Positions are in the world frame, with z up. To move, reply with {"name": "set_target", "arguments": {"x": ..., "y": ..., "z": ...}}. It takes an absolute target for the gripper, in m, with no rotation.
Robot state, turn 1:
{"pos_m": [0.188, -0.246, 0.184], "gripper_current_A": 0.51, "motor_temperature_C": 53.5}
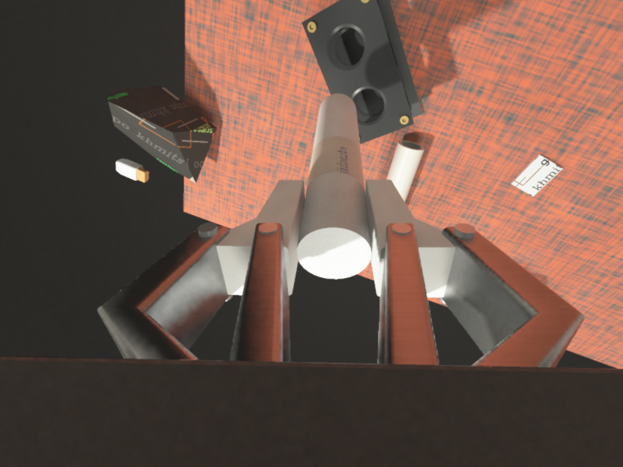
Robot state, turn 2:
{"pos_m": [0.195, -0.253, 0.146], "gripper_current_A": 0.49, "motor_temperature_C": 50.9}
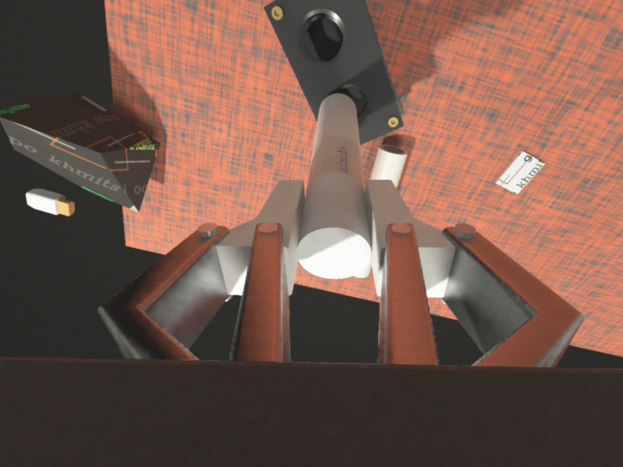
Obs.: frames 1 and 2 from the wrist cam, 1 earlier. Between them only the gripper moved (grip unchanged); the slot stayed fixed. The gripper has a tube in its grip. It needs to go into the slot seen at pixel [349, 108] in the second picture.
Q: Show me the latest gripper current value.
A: 0.49 A

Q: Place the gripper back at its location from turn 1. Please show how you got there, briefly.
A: Now at [0.195, -0.253, 0.146]
Move by [-0.007, 0.007, 0.038]
x: 0.195 - 0.007 = 0.188
y: -0.253 + 0.007 = -0.246
z: 0.146 + 0.038 = 0.184
Final answer: {"name": "set_target", "arguments": {"x": 0.188, "y": -0.246, "z": 0.184}}
